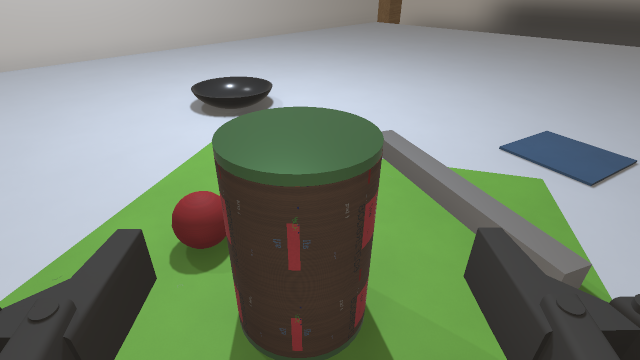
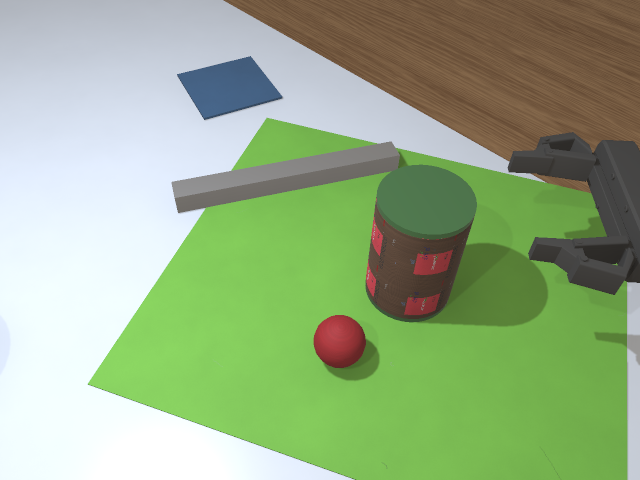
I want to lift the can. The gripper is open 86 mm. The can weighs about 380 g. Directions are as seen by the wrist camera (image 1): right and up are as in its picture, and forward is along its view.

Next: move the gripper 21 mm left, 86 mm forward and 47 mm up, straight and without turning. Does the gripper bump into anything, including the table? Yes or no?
Yes

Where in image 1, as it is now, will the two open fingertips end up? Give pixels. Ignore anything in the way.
[190, 126] and [358, 127]

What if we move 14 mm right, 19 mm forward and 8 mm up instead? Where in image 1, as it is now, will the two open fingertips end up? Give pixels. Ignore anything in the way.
[222, 217] and [487, 216]

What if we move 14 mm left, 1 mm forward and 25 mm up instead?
[99, 163] and [417, 163]

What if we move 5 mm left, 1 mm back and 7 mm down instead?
[130, 281] and [455, 279]
